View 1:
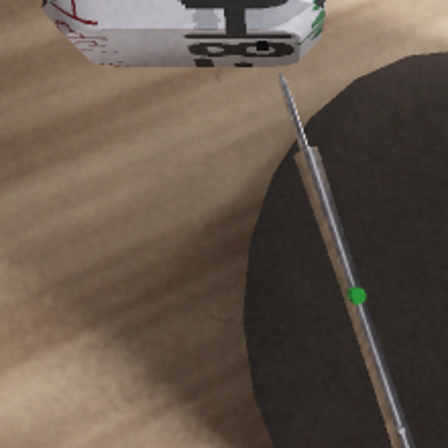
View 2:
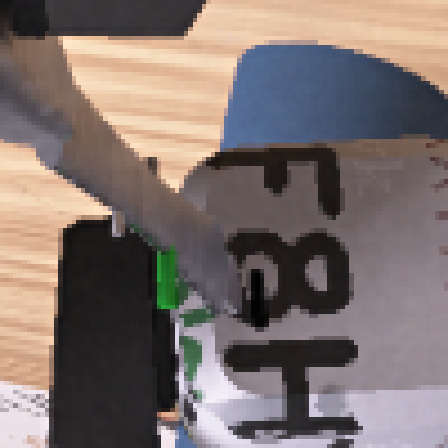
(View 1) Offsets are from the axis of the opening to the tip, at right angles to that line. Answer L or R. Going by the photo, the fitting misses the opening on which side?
R
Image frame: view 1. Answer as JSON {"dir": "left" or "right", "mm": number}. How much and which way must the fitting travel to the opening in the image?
{"dir": "left", "mm": 1.6}
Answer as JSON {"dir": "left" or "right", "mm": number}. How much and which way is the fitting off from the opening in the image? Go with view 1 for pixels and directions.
{"dir": "right", "mm": 1.6}
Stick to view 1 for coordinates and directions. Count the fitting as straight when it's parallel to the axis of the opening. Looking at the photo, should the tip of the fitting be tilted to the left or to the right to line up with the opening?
To the right.
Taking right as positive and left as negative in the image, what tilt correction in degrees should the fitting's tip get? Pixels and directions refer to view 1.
18°
